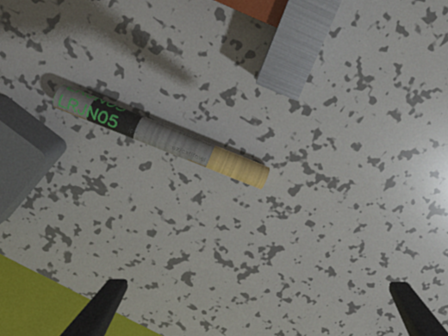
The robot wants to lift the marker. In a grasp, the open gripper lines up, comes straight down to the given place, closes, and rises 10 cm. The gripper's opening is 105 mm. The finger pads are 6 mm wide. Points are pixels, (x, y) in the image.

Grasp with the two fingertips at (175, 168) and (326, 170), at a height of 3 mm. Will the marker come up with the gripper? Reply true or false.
false
